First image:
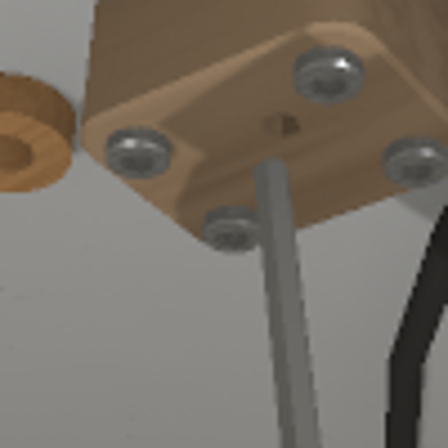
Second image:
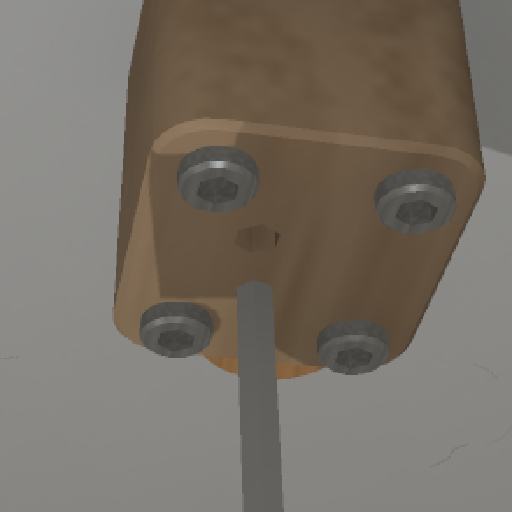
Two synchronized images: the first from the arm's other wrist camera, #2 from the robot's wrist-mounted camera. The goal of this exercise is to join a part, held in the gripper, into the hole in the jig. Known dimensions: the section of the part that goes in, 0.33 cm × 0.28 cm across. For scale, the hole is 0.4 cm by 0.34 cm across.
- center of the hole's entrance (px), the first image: (280, 125)
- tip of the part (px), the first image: (270, 167)
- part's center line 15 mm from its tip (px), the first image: (286, 312)
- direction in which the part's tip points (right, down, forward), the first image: [-0.09, -0.66, 0.75]
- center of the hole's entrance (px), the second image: (257, 239)
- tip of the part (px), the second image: (254, 291)
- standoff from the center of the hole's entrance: 0.0043 m
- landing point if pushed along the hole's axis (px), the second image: (253, 247)
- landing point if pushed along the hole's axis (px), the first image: (270, 128)
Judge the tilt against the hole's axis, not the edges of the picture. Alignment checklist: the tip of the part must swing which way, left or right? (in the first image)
right
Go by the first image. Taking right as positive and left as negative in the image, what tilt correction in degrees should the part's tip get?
5.1°
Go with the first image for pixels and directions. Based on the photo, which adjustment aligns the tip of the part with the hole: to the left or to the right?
right
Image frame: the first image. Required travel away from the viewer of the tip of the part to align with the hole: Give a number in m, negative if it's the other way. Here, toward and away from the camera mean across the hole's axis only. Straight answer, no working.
-0.0005
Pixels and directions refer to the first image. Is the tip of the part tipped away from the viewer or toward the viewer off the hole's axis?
away
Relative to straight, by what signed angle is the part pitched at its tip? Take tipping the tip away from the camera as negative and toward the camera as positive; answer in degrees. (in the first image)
-3.1°
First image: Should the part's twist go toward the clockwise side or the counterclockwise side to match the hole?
clockwise
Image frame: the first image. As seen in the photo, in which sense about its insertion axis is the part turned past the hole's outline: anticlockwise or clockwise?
anticlockwise
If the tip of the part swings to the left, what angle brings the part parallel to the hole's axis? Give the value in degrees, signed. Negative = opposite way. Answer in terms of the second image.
-1.4
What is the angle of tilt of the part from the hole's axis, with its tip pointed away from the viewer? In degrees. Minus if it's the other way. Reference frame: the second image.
5.8
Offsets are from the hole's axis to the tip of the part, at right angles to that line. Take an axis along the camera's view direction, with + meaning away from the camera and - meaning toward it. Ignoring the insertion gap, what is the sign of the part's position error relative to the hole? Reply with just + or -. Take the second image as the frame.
+
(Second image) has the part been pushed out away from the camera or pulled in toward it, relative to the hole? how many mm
pushed out away from the camera, 1.1 mm
